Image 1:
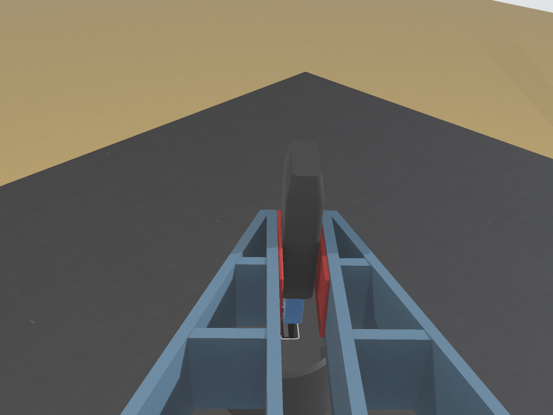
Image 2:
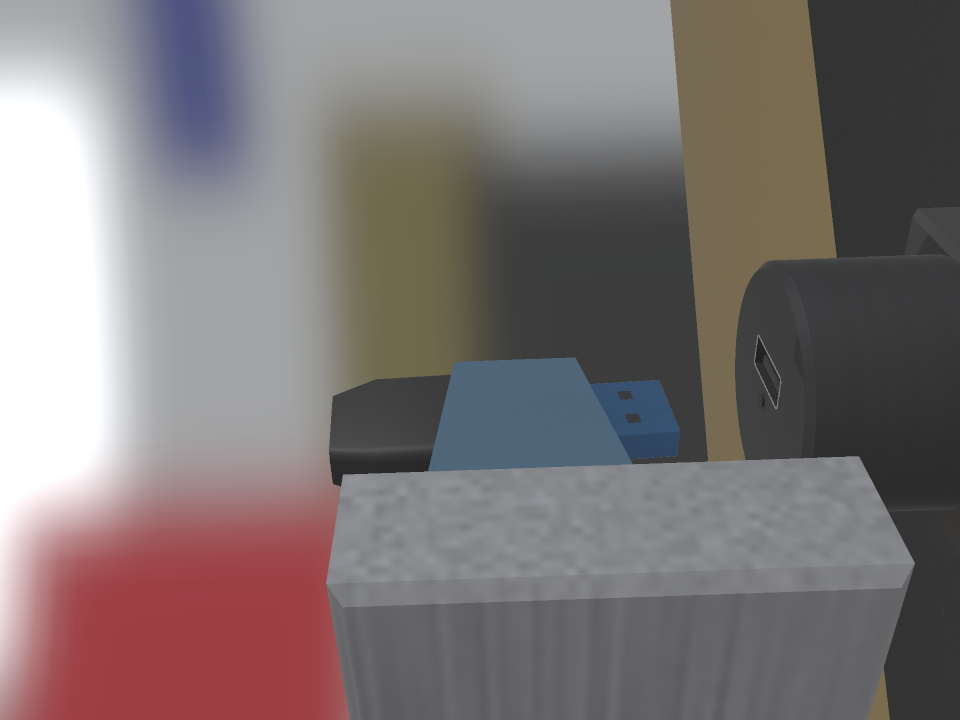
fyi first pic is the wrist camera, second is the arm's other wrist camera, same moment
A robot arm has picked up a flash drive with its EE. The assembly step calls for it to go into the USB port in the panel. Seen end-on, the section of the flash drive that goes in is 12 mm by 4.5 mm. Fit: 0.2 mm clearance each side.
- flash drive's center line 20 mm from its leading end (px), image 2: [525, 426]
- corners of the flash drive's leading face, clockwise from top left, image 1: [283, 289], [299, 289], [301, 324], [284, 324]
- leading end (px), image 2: [668, 416]
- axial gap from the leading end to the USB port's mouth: 16 mm
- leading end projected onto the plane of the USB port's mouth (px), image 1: [289, 348]
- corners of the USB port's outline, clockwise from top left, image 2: [758, 335], [780, 380], [776, 408], [754, 362]
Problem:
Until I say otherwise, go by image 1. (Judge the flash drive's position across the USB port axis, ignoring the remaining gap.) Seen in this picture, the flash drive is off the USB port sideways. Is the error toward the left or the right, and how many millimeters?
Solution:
Toward the right, 1 mm
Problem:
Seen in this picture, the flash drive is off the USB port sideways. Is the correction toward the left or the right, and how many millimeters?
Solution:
Toward the left, 1 mm
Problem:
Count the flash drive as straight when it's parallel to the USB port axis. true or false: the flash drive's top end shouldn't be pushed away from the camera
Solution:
false
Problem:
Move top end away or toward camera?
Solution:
away
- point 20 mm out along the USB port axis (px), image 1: [291, 270]
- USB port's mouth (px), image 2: [767, 371]
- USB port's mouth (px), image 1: [288, 322]
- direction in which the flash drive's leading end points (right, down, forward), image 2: [1.00, -0.06, 0.06]
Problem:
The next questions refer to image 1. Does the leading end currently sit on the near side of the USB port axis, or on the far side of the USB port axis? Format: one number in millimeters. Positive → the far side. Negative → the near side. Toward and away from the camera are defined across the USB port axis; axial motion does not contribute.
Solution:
-10
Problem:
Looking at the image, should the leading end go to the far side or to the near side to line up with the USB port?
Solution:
far side
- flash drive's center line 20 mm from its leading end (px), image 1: [297, 249]
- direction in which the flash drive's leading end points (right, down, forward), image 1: [-0.04, 0.79, 0.61]
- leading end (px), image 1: [292, 306]
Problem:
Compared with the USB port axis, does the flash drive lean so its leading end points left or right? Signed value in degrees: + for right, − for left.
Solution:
-1
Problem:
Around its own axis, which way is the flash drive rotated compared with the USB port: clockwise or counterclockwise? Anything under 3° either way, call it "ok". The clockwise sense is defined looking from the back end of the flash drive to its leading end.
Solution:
ok
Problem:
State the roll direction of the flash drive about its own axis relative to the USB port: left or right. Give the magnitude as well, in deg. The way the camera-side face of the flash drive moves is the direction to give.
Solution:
2° left
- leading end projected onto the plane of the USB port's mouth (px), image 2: [786, 412]
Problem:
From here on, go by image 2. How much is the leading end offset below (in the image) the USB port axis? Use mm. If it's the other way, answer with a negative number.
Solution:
6
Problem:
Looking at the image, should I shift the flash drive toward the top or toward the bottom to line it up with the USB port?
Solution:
Shift it toward the top of the image.
